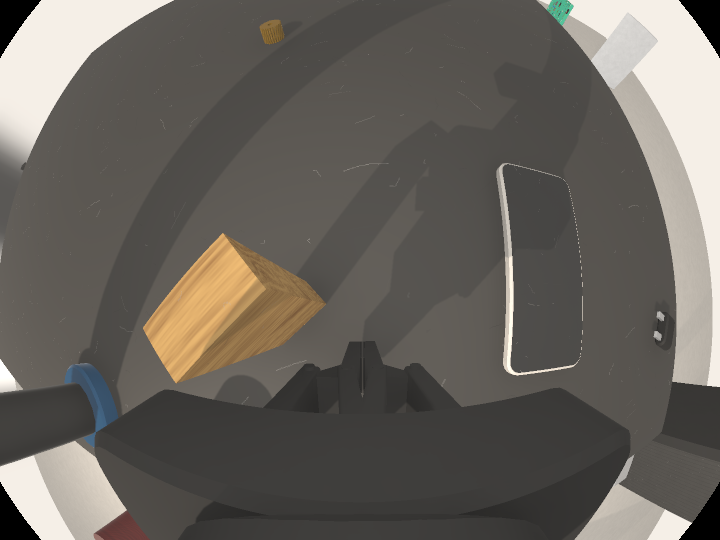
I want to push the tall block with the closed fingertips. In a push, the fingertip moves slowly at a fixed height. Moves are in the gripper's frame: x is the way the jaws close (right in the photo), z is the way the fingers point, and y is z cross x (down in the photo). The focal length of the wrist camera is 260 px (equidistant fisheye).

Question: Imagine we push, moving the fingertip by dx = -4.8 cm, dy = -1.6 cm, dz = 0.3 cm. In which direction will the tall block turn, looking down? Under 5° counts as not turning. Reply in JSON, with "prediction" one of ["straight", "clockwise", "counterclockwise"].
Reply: {"prediction": "clockwise"}
